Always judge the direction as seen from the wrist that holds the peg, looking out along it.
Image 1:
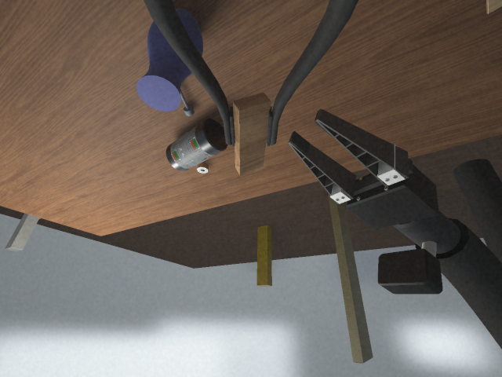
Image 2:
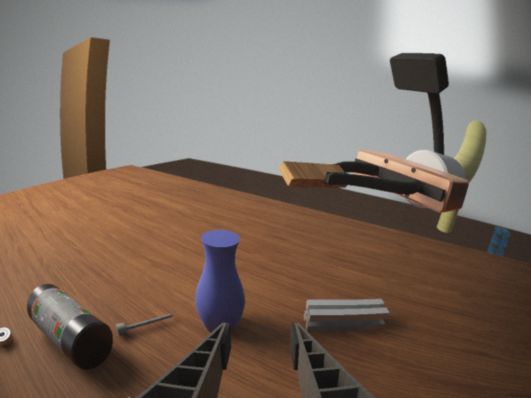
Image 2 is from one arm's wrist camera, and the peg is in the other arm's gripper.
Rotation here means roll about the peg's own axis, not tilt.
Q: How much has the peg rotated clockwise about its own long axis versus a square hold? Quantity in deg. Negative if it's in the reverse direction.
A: -26
